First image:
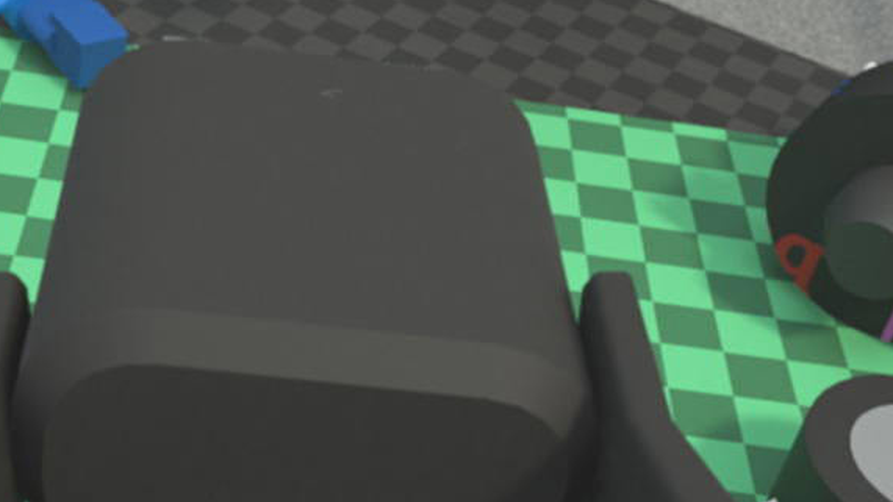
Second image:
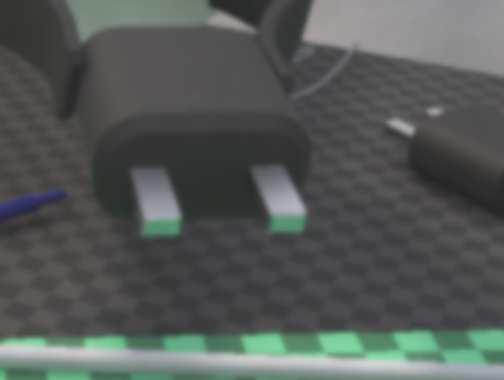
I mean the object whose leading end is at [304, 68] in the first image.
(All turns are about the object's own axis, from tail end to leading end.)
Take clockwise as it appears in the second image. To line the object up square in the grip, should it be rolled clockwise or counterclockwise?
clockwise
